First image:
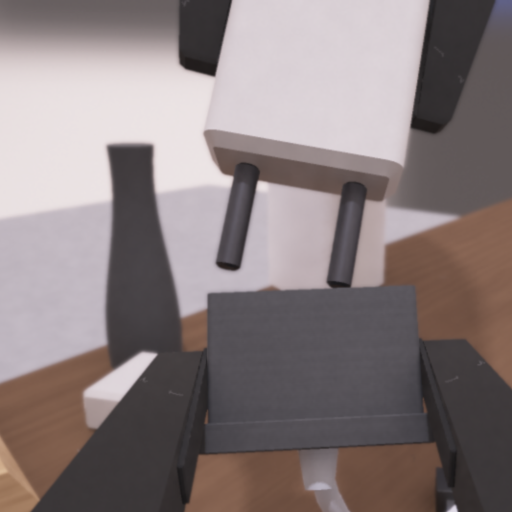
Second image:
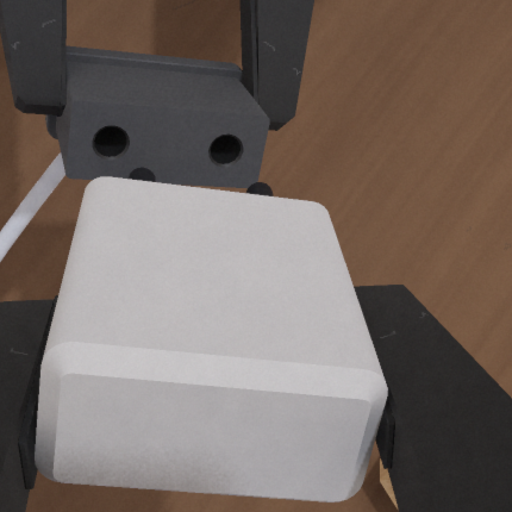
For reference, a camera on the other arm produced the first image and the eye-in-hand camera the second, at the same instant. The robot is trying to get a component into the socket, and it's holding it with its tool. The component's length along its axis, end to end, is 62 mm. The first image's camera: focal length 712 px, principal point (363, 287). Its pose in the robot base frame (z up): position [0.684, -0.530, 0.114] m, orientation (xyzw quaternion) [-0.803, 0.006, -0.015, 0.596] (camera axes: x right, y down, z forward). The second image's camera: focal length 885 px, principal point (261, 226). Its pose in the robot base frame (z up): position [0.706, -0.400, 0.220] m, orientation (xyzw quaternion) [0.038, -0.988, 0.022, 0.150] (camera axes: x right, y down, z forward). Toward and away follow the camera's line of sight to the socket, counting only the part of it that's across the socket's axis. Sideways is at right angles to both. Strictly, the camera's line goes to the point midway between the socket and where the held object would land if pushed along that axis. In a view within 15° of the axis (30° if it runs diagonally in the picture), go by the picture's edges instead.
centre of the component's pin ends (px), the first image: (282, 277)
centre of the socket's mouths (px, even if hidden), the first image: (312, 297)
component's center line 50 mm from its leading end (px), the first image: (331, 18)
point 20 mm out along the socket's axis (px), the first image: (308, 181)
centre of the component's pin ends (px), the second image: (201, 186)
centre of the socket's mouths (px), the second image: (169, 147)
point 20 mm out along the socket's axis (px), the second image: (196, 201)
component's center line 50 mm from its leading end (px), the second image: (208, 367)
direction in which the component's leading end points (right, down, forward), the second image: [-0.08, -0.44, 0.89]
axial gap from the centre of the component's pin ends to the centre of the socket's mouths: 4.6 mm
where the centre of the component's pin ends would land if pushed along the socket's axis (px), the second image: (195, 174)
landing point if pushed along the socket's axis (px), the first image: (283, 304)

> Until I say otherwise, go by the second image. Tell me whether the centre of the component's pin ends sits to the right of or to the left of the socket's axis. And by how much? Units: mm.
right, 1.7 mm

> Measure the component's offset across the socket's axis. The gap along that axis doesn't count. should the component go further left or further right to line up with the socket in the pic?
further left

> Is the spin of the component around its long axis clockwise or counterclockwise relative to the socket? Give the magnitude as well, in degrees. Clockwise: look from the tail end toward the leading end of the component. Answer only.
counterclockwise, 1°

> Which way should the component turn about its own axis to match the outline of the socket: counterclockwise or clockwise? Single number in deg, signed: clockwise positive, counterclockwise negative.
1

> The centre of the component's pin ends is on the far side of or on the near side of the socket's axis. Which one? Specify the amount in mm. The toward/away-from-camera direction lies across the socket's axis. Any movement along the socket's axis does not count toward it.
far side, 6.5 mm

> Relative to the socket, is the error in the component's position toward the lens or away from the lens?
Away from the lens

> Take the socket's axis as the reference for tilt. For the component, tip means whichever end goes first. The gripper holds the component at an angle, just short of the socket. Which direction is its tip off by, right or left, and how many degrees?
Right, 10 degrees

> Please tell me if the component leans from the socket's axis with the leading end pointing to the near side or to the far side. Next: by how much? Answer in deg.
far side, 7°

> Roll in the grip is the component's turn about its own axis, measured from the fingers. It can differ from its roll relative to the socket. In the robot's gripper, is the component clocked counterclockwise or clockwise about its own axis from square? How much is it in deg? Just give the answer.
clockwise, 10°
